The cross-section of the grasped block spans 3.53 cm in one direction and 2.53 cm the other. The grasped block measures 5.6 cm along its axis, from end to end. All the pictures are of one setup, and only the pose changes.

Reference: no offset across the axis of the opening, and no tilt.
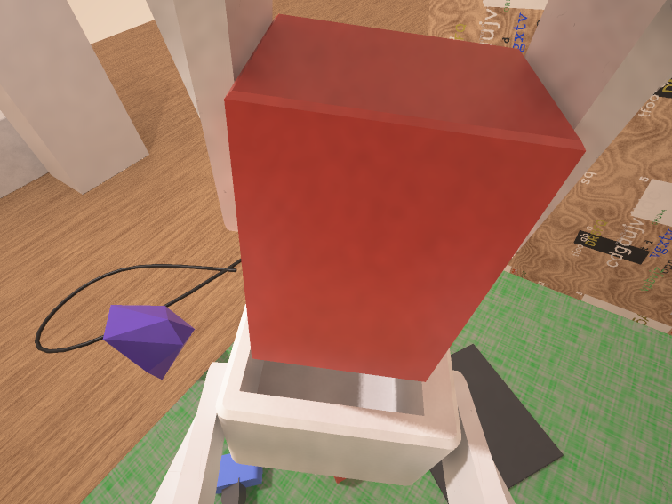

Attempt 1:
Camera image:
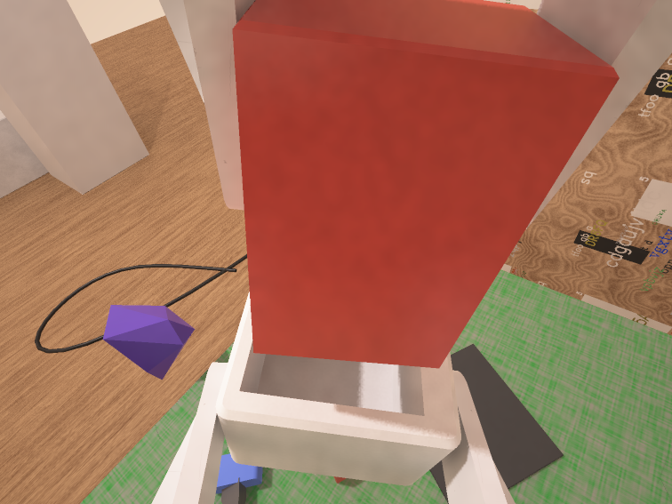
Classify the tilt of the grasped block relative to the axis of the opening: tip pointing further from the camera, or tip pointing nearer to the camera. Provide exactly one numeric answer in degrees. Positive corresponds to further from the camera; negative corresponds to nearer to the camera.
-3.1
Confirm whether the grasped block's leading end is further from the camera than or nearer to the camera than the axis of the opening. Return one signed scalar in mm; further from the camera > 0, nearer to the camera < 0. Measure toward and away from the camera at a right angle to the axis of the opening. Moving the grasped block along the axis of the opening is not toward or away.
-1
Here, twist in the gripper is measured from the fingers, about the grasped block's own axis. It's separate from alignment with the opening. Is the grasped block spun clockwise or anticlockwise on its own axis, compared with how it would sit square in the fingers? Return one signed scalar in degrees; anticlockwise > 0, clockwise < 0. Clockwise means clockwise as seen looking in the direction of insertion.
0.3
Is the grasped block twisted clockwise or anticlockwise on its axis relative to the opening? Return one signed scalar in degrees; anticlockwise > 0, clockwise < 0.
3.2
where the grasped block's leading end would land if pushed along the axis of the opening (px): (338, 343)

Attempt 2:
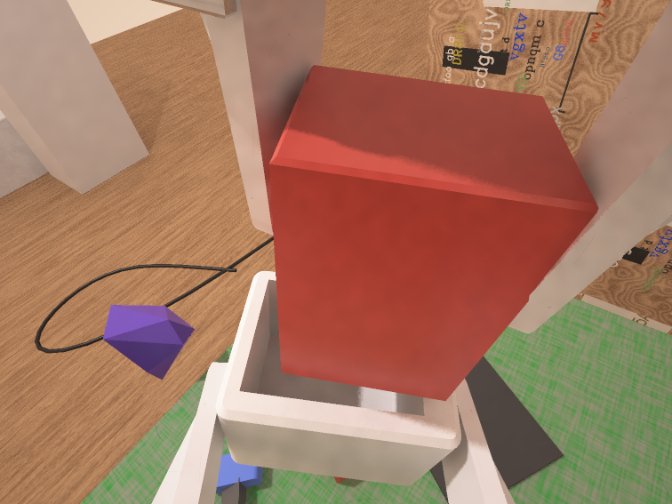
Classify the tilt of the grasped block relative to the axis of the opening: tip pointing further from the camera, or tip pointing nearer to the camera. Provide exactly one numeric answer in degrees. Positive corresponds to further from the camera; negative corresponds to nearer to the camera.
1.4
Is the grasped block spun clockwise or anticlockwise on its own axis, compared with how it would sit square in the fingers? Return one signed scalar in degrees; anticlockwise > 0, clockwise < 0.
15.5
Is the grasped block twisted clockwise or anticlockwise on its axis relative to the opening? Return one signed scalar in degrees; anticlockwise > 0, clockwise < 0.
-2.8
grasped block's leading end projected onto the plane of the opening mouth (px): (363, 344)

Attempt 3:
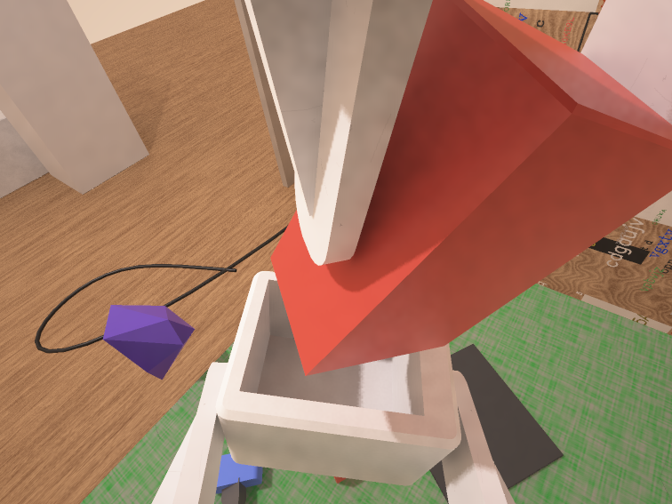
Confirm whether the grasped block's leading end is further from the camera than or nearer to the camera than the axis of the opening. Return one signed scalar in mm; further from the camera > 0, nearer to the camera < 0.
1
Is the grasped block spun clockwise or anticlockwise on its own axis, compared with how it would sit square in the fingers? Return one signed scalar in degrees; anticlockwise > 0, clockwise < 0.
1.0
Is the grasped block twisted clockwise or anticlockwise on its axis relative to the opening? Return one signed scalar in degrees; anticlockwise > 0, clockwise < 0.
26.6
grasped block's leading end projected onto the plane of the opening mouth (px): (349, 338)

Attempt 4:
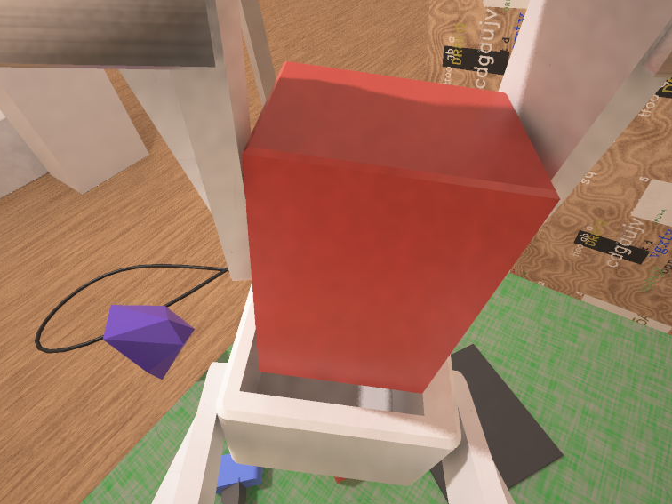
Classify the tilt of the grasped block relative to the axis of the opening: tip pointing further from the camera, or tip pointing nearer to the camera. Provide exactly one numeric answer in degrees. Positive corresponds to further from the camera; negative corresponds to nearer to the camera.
-0.2
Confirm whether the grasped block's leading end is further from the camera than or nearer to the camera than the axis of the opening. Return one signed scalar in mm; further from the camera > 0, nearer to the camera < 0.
0
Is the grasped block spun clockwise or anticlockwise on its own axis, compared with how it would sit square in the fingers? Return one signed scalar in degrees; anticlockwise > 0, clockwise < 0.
-12.1
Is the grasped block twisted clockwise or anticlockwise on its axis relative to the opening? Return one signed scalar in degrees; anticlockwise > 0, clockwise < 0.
0.0
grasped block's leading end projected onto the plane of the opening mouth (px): (342, 339)

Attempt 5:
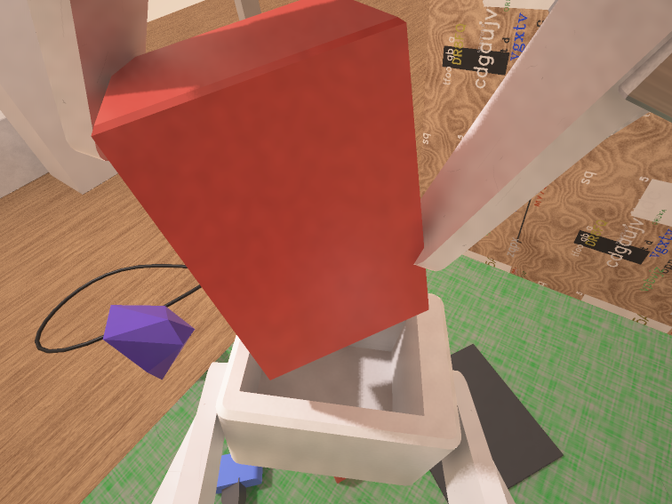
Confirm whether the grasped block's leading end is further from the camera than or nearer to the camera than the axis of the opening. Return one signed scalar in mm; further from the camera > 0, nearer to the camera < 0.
3
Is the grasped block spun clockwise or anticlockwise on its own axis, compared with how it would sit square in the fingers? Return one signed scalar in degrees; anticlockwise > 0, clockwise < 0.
24.3
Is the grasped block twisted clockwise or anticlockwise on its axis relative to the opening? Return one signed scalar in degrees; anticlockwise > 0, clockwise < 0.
24.9
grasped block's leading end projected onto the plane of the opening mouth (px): (327, 327)

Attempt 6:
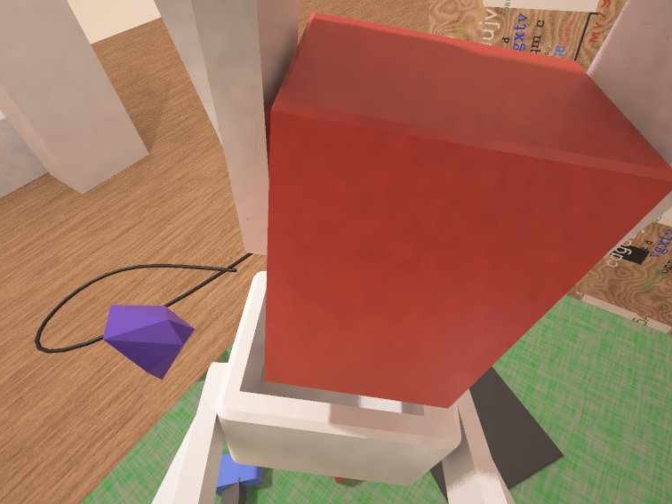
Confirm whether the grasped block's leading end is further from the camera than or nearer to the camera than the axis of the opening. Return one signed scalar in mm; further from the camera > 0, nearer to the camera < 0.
-4
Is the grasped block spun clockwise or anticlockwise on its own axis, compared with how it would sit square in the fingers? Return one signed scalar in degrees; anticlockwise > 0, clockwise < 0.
0.0
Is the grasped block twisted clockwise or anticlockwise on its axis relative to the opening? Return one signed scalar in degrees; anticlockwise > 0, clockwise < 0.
0.0
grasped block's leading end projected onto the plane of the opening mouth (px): (351, 361)
